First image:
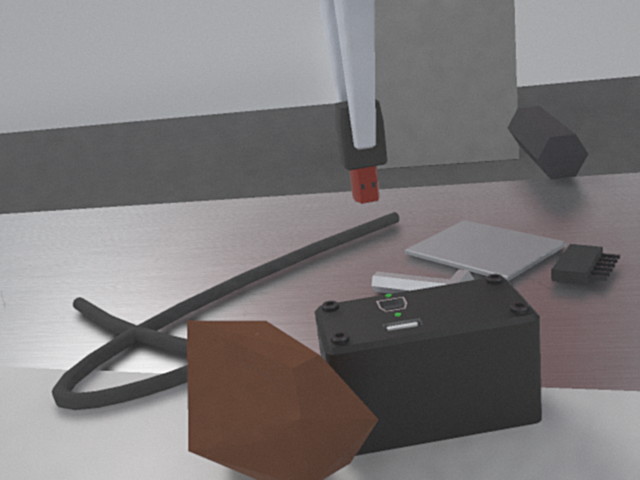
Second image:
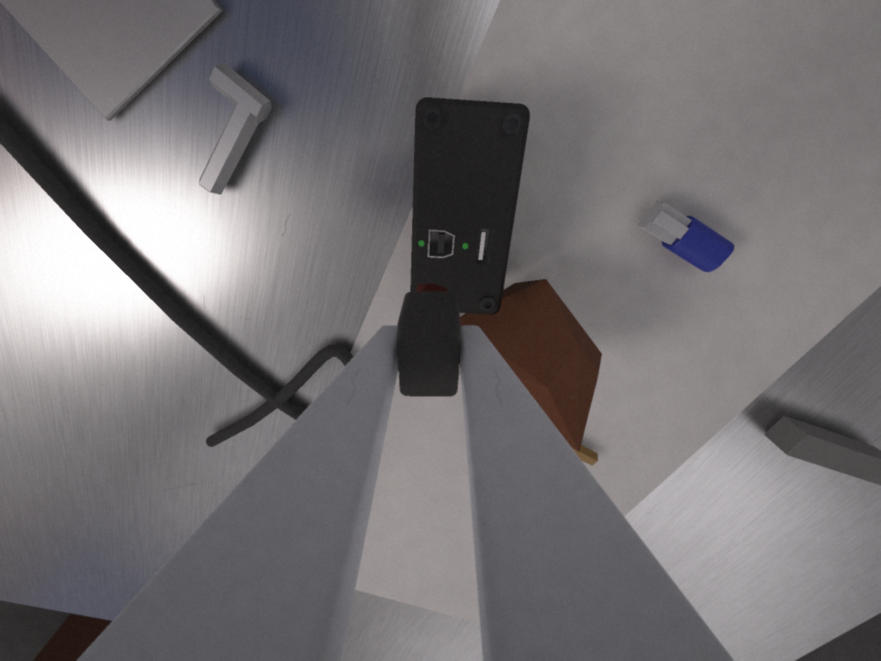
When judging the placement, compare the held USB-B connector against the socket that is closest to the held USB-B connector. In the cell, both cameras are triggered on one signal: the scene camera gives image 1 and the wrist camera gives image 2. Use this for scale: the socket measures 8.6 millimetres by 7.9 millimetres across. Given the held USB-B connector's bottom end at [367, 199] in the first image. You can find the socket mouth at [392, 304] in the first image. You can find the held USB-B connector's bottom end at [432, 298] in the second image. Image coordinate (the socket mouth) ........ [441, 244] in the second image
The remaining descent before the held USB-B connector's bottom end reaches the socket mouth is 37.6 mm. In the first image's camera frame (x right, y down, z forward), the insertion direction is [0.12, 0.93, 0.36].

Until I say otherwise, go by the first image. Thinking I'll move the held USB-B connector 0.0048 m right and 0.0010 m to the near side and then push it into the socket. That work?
No. Twist the held USB-B connector 4 degrees clockwise, as seen from its back end. Then make that move, and guide it straight in.
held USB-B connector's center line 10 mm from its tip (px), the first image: [364, 169]
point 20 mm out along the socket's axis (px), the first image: [387, 249]
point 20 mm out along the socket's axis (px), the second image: [440, 261]
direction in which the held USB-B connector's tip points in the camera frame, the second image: [0.01, -0.44, 0.90]
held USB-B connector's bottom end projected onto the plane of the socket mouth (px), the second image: [435, 257]
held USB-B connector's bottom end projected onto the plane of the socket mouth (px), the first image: [378, 304]
